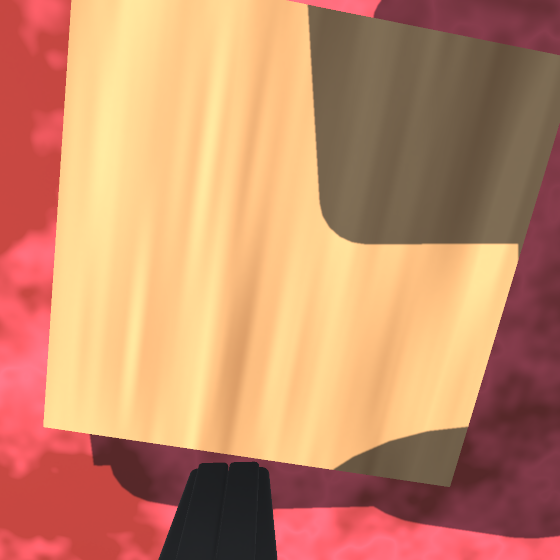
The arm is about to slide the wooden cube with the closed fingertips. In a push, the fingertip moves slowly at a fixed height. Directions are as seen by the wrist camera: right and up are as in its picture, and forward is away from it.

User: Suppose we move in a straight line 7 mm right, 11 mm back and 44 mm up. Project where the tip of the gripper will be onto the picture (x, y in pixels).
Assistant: (264, 303)

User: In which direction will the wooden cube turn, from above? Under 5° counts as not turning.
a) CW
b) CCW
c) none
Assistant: c
